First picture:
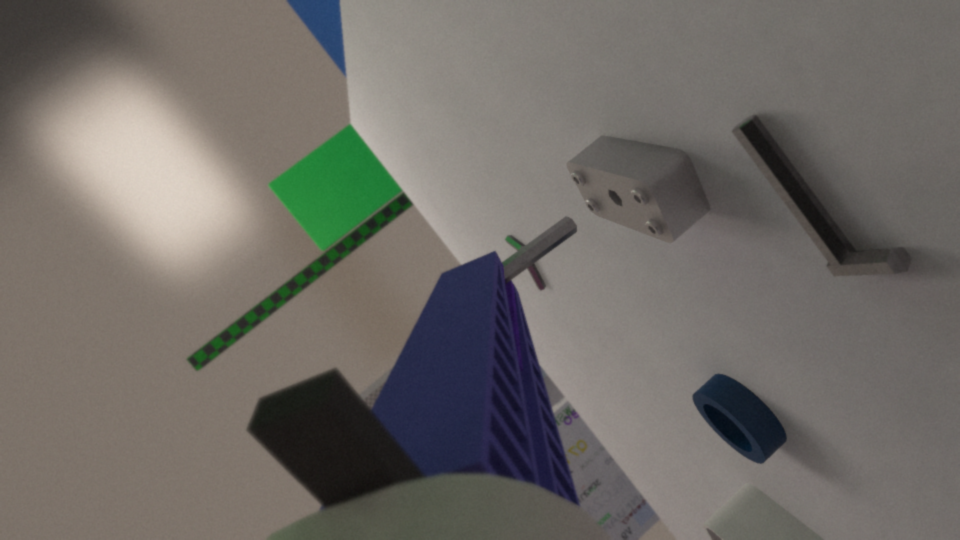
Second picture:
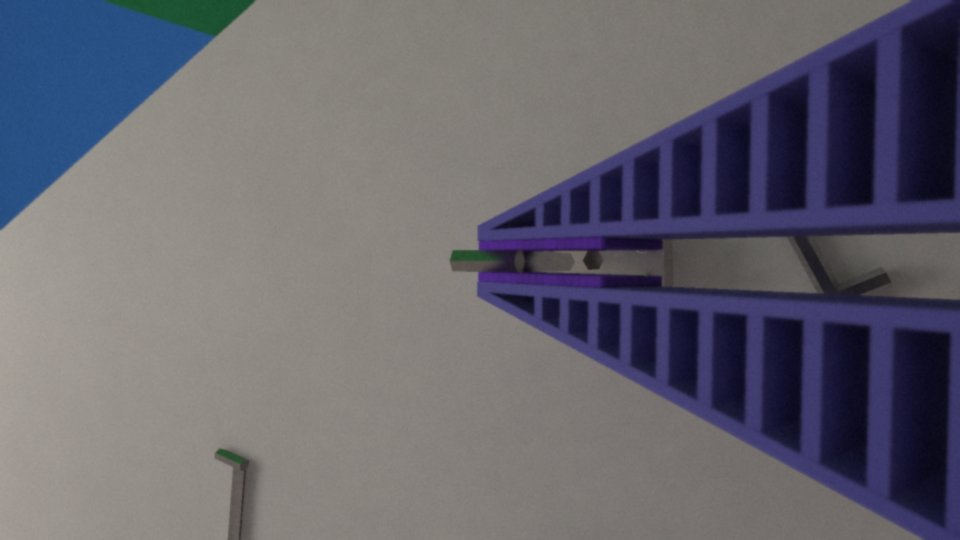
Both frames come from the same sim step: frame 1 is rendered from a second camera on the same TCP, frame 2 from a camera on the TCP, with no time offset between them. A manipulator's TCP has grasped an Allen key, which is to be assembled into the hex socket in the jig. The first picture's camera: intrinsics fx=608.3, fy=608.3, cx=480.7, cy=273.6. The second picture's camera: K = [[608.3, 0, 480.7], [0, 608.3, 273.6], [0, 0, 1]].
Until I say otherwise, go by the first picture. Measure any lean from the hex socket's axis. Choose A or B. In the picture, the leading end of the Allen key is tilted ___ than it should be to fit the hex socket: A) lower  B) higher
A
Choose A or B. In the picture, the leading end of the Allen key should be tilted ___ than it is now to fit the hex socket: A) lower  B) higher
B
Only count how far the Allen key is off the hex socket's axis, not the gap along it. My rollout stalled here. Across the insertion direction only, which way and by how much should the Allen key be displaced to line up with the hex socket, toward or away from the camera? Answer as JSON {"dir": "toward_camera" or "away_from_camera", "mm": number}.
{"dir": "toward_camera", "mm": 2.9}
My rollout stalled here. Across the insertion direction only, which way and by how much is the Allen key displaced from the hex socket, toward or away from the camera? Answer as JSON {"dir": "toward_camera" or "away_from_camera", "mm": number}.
{"dir": "away_from_camera", "mm": 2.9}
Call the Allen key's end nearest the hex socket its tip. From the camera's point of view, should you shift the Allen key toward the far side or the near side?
The near side
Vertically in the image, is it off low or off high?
High
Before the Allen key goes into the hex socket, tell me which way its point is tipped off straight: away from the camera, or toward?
Away
